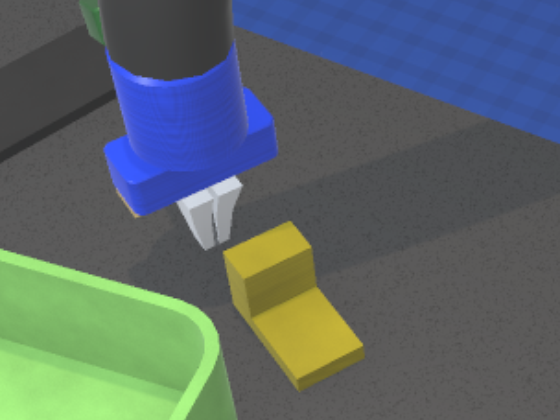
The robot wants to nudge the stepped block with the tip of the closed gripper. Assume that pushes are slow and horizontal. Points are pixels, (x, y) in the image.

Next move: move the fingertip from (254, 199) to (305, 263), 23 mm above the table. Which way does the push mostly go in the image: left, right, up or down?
down

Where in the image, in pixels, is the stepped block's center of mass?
(284, 298)

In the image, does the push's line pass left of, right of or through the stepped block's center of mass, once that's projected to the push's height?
Right of it

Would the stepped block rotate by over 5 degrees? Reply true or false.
true
